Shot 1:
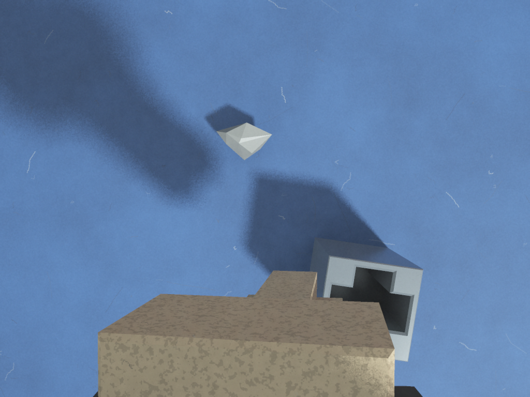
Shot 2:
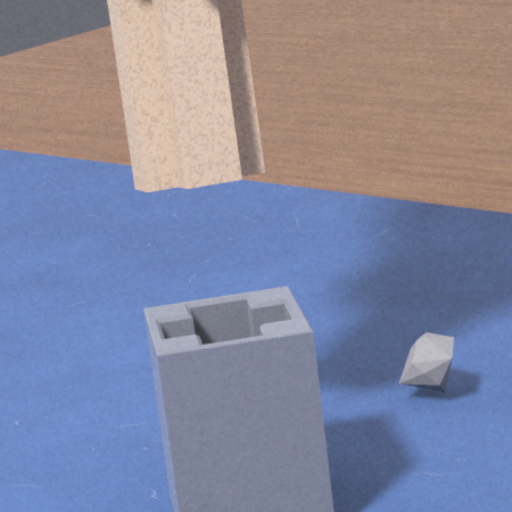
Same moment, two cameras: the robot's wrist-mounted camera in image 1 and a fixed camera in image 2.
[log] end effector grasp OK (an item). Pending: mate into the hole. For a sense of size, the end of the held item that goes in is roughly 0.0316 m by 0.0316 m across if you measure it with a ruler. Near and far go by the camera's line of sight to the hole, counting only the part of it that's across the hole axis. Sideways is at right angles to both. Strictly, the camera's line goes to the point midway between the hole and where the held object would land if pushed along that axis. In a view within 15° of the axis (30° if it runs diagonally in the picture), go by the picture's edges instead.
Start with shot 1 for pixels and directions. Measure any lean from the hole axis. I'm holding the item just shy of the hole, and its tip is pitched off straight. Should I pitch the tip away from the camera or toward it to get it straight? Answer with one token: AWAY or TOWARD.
TOWARD
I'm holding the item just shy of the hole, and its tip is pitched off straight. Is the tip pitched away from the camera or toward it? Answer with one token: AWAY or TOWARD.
AWAY
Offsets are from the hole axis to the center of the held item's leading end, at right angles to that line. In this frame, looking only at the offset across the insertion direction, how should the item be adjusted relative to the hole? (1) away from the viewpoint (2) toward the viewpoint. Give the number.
1
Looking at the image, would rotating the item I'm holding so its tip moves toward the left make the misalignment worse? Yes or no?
No
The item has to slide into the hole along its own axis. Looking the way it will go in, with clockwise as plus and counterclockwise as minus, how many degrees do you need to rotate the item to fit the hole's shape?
+8°
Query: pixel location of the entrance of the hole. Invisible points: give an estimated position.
(368, 309)
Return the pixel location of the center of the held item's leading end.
(294, 317)
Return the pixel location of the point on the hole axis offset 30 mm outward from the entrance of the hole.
(389, 335)
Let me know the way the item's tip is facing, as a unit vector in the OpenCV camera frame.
[0.15, -0.03, 0.99]
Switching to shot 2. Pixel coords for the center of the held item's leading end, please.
(199, 180)
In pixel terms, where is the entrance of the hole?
(225, 318)
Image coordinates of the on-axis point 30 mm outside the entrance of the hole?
(210, 202)
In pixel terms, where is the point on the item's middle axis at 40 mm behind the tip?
(177, 27)
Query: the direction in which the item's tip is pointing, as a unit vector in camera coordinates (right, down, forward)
[0.15, 0.98, 0.14]
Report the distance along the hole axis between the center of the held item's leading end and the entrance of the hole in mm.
28 mm
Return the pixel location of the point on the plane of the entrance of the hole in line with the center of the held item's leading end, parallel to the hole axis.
(212, 282)
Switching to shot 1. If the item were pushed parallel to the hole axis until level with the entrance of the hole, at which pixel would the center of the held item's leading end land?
(290, 296)
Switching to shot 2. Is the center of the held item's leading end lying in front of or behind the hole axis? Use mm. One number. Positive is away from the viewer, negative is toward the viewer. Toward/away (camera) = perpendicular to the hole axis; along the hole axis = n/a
32
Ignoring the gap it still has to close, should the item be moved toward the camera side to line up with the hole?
Yes
